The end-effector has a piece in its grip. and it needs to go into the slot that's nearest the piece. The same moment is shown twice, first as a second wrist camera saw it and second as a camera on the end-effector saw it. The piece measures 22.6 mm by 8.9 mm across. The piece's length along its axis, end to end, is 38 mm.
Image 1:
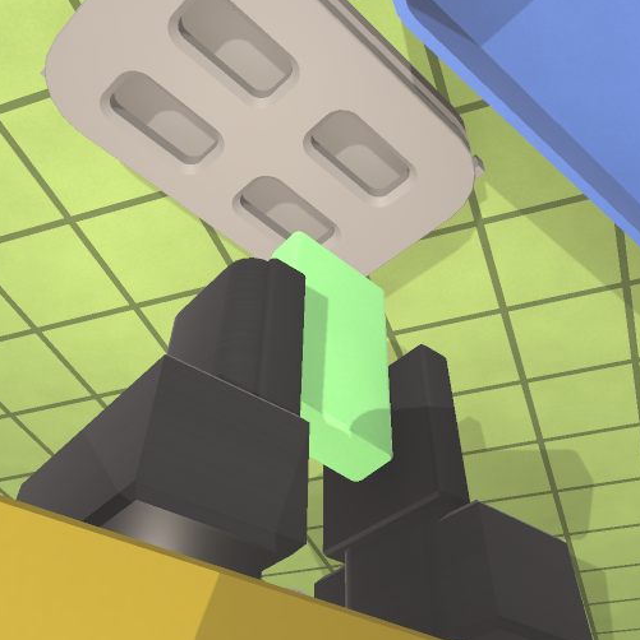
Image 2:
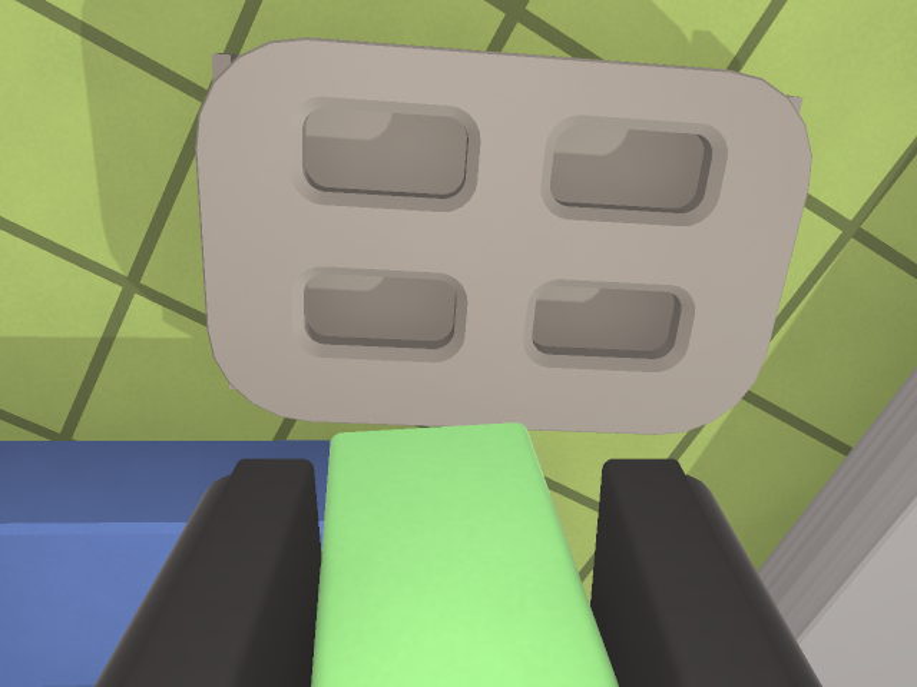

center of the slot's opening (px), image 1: (361, 160)
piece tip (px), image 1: (329, 274)
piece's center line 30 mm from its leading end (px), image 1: (321, 392)
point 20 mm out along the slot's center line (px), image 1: (361, 208)
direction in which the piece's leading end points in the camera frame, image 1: [0.03, -0.53, 0.85]
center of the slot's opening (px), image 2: (379, 316)
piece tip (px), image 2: (430, 457)
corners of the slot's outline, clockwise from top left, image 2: (302, 275), (458, 284), (453, 354), (302, 347)
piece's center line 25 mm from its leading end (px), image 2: (453, 631)
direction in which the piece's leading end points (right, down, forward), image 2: [-0.11, -0.44, 0.89]
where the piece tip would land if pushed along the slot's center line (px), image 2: (426, 314)
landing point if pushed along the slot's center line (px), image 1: (336, 143)

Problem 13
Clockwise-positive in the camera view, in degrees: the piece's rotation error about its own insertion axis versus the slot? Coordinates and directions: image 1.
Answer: -4°

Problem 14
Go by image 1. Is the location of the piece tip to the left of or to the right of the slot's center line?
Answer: left

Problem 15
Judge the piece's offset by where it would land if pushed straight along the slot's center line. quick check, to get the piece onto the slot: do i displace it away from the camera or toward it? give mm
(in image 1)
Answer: away from the camera, 5.2 mm

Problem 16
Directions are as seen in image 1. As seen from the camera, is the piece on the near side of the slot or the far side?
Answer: near

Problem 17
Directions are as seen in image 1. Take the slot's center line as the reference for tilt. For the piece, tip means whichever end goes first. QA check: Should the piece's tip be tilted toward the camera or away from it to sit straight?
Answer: The tip should be tilted 5° toward the camera.

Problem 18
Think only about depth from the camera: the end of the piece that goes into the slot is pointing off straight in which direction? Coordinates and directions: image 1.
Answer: Away from the camera

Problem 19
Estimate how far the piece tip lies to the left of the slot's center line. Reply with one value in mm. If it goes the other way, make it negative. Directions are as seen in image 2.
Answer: -8.2

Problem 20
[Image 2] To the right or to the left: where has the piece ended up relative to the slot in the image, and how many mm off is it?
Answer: To the right, 8.2 mm
